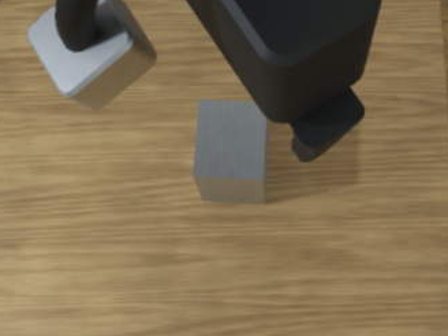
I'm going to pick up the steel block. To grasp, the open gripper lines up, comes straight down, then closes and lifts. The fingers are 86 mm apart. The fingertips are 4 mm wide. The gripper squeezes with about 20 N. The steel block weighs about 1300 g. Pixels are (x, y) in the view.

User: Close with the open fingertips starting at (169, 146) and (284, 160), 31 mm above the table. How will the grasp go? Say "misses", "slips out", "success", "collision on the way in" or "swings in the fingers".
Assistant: success
